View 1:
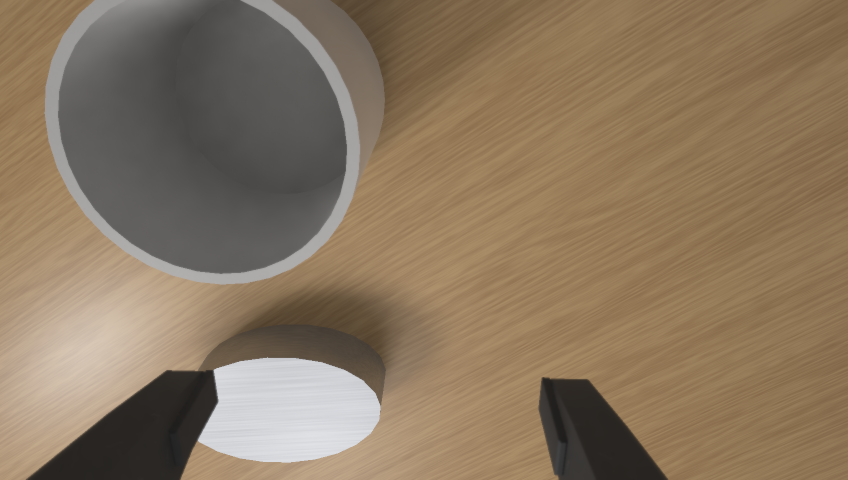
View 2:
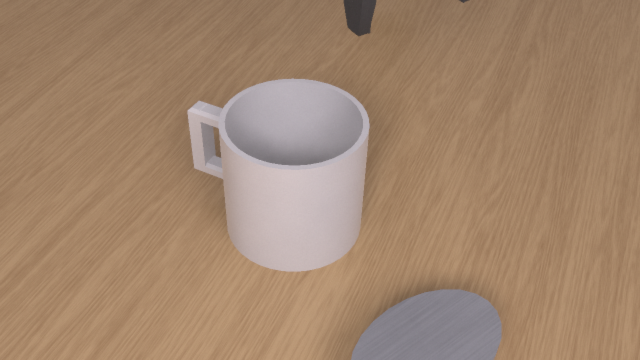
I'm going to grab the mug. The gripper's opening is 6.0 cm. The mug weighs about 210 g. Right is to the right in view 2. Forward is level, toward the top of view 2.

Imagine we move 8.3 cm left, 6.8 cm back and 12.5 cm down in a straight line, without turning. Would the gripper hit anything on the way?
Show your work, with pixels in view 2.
Path of the gripper's tip: [413, 14] to [249, 277]
Height above the table: 14.5 cm to 2.0 cm
After 8.8 cm, a finger hits the mug at [365, 136].
Answer: Yes
